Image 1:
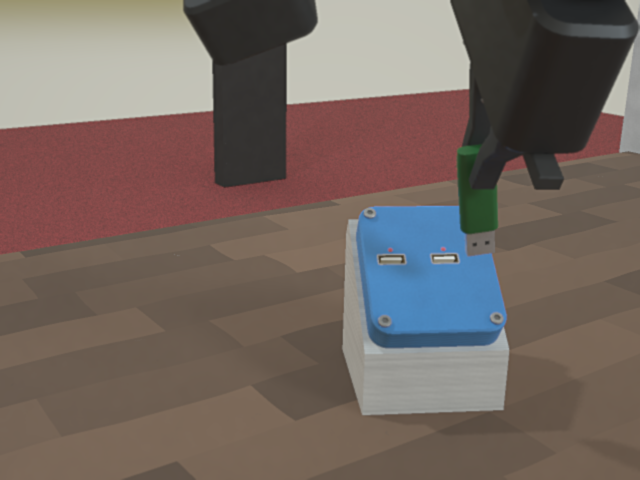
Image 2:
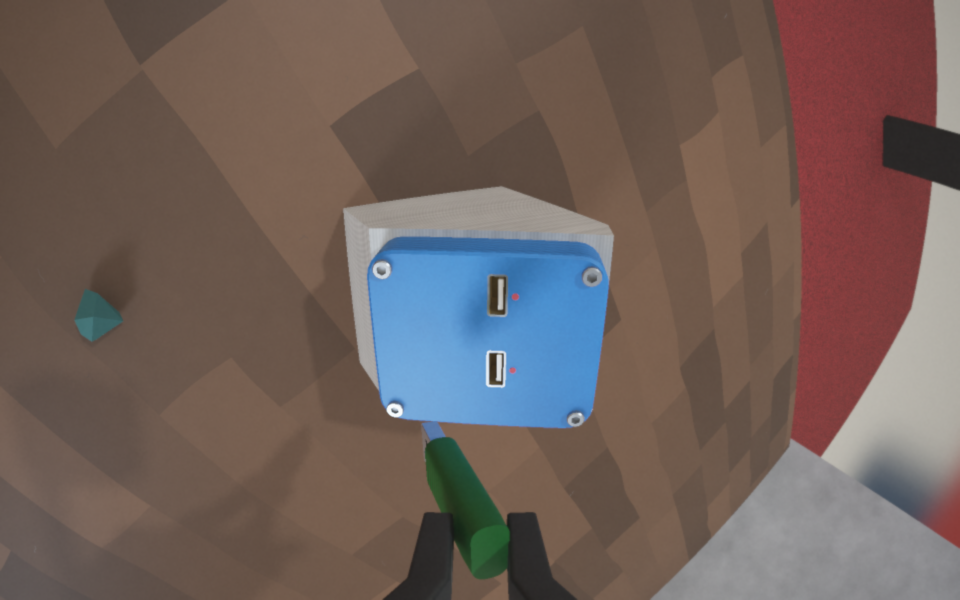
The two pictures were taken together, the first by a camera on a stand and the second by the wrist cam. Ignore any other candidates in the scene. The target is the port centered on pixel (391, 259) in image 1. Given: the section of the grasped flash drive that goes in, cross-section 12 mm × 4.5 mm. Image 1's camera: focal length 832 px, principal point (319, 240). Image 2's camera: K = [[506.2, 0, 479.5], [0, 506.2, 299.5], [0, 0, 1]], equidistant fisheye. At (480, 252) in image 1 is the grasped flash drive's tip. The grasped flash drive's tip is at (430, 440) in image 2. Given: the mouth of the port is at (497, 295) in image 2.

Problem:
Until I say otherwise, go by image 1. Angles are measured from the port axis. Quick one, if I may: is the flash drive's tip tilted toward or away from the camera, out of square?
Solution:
Toward
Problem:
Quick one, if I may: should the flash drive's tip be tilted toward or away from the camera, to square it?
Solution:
Away
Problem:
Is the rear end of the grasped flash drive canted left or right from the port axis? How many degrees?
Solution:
Left, 18°
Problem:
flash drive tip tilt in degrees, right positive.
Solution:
18
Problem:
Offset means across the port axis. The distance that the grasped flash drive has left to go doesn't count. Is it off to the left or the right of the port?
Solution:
right
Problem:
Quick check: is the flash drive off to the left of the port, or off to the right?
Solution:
It's off to the right.
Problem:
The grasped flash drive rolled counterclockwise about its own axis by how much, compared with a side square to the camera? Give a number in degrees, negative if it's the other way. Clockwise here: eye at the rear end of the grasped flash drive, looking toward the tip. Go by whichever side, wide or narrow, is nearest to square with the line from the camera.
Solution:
12
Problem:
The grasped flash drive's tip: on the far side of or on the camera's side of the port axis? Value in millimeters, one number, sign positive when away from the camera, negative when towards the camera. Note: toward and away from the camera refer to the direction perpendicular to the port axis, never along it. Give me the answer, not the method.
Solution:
-2
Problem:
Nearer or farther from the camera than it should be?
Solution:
nearer
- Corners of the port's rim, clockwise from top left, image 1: (378, 255), (403, 255), (405, 263), (379, 263)
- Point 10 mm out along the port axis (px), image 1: (394, 246)
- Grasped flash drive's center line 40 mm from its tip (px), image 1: (476, 168)
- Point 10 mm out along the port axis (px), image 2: (495, 310)
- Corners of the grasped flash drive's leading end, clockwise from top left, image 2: (420, 422), (436, 420), (439, 456), (423, 459)
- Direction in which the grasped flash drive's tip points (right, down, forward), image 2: [-0.33, -0.24, 0.91]
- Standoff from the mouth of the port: 27 mm
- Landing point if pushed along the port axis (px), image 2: (444, 385)
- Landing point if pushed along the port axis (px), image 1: (466, 287)
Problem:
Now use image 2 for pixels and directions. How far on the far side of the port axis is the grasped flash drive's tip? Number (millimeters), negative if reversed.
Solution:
35
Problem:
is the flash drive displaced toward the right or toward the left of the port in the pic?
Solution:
toward the left
